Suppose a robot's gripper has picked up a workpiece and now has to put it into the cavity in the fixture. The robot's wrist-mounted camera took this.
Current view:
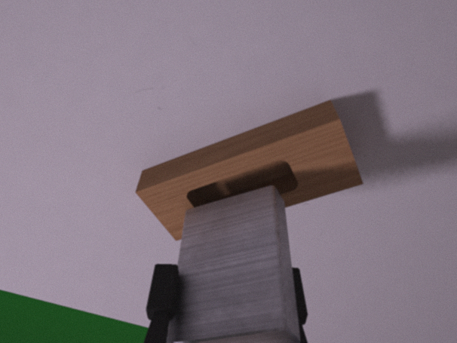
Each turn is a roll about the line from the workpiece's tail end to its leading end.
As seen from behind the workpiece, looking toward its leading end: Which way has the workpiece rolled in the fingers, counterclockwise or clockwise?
counterclockwise
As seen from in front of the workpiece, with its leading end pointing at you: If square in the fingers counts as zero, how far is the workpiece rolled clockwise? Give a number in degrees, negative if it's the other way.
27
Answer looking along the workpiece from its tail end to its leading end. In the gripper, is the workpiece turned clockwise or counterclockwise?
counterclockwise
